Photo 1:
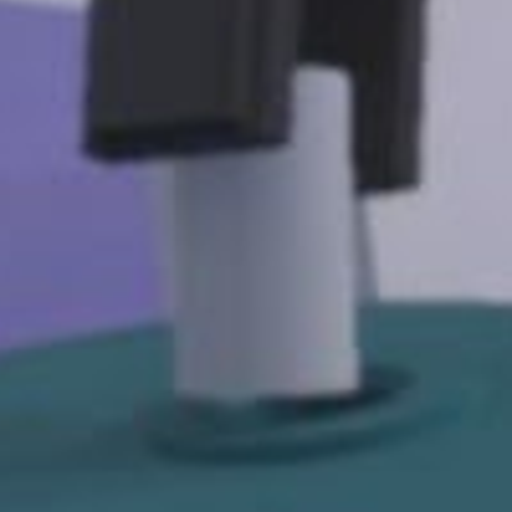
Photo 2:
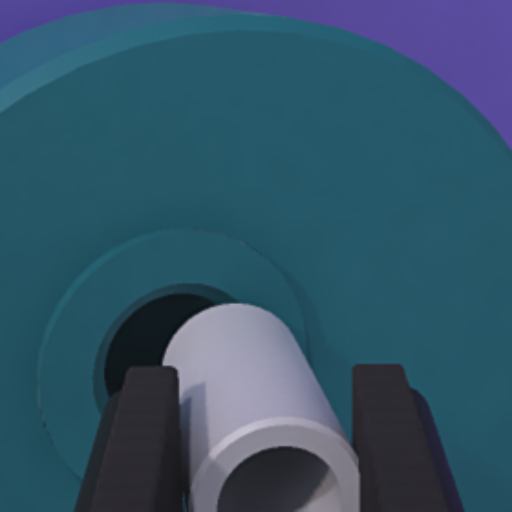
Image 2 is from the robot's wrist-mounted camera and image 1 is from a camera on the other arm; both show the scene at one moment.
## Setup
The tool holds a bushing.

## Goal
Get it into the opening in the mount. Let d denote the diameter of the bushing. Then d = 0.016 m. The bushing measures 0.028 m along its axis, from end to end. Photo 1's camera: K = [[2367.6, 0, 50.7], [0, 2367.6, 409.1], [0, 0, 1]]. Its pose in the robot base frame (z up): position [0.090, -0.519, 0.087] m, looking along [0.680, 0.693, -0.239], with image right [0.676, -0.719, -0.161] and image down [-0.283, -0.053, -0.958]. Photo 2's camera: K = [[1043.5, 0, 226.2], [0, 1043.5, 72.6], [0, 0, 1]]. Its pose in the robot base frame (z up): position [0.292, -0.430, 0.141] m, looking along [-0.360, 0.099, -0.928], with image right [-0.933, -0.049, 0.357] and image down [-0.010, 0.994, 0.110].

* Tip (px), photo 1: (266, 390)
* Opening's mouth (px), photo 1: (306, 393)
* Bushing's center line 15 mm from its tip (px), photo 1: (260, 223)
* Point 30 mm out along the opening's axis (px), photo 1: (261, 69)
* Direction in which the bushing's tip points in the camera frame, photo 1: [0.04, 1.00, 0.06]
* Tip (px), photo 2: (232, 371)
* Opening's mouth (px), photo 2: (179, 369)
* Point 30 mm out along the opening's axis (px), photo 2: (288, 498)
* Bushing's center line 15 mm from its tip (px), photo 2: (254, 434)
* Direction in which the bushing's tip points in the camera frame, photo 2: [-0.14, -0.14, 0.98]
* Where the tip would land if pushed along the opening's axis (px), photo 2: (226, 364)
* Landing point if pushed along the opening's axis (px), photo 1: (268, 410)
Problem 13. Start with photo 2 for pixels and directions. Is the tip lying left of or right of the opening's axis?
Right
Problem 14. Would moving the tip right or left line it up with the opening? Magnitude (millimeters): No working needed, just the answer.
5.7 mm left
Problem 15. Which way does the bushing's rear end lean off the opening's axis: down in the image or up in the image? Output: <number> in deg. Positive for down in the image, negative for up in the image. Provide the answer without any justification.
1
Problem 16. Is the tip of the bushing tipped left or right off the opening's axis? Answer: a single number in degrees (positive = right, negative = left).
13
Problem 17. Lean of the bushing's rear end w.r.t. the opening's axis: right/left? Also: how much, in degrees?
13° left
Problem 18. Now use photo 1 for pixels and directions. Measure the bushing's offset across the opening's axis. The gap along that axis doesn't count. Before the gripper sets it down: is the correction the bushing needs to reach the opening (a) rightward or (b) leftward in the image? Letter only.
a
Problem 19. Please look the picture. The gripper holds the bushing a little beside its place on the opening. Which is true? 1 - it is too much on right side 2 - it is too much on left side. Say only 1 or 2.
2
